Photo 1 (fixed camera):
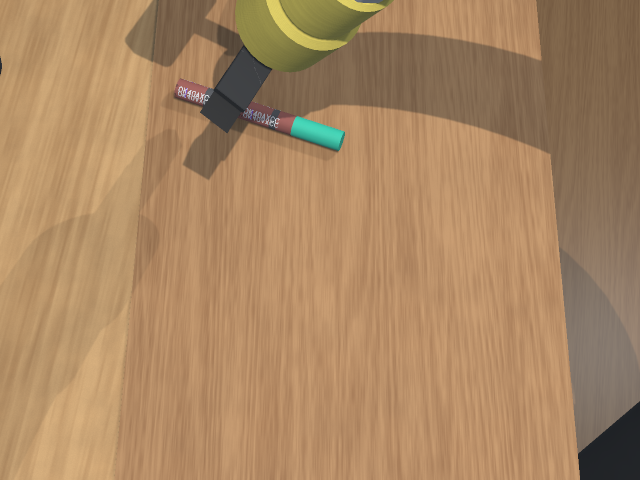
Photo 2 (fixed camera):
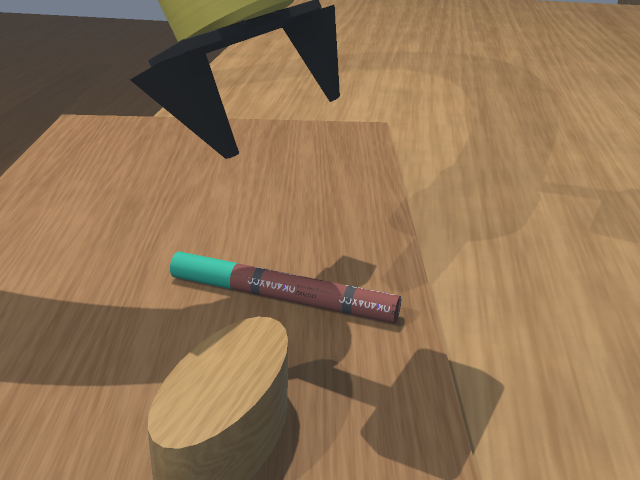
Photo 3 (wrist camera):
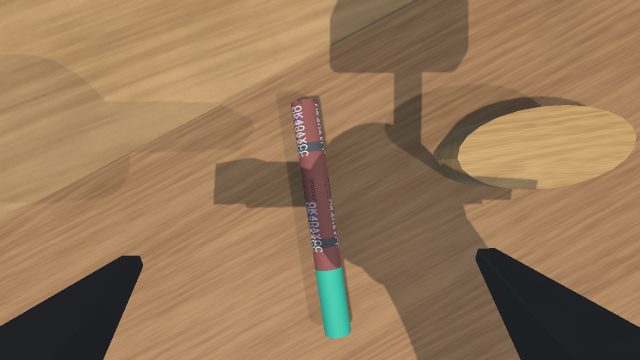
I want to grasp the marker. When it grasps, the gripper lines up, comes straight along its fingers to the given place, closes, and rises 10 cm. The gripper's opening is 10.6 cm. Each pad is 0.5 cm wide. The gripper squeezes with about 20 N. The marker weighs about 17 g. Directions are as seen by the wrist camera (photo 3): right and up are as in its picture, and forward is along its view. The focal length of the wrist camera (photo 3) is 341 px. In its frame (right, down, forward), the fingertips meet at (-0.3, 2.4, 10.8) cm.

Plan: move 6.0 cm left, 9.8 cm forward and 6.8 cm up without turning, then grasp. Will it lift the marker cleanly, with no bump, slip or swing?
No.
